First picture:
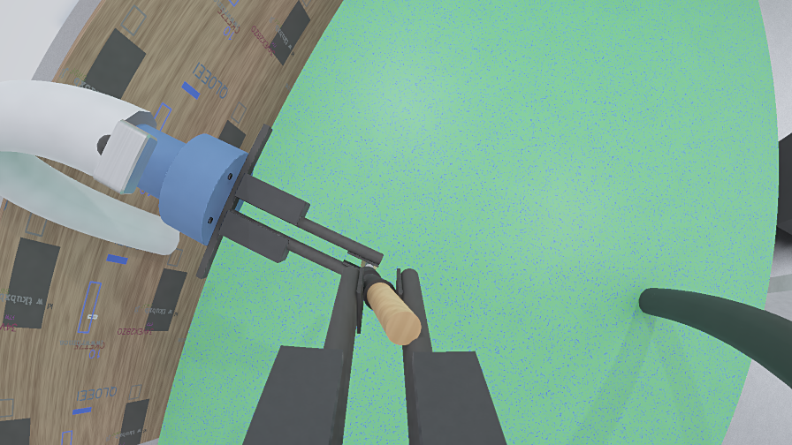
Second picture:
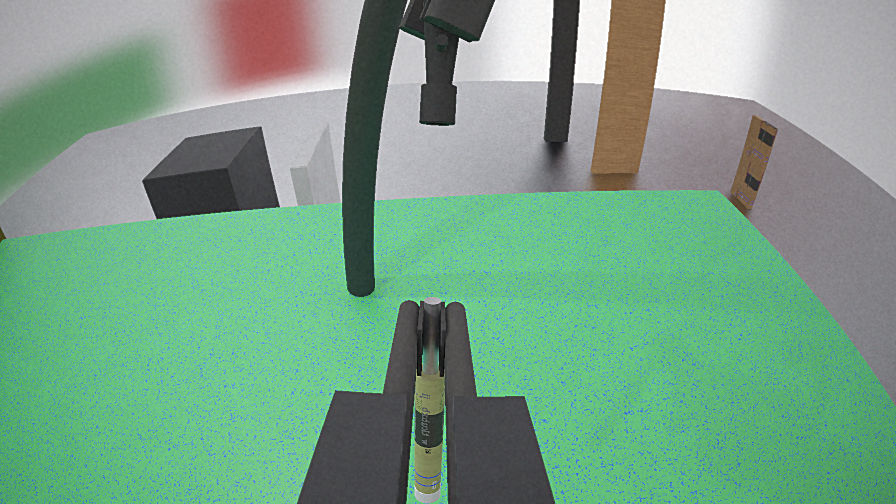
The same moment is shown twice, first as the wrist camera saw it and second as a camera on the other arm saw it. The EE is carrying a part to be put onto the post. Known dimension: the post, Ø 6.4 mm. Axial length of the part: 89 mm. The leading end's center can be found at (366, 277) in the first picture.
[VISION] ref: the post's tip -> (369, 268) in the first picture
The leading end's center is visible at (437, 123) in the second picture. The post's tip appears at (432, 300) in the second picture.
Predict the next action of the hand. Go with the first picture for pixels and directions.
Swing the part's back end 8 degrees left and 4 degrees up in the image, pivoting on its leading end. Move the part 0.001 m right and 0.001 m down in the image. Then push it straight on.
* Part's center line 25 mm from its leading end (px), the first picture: (373, 286)
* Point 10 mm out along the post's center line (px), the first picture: (369, 270)
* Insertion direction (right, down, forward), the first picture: [-0.07, 0.03, 1.00]
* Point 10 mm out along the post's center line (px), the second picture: (433, 276)
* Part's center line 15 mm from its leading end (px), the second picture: (439, 80)
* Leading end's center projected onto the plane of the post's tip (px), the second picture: (430, 302)
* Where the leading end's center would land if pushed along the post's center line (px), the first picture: (367, 266)
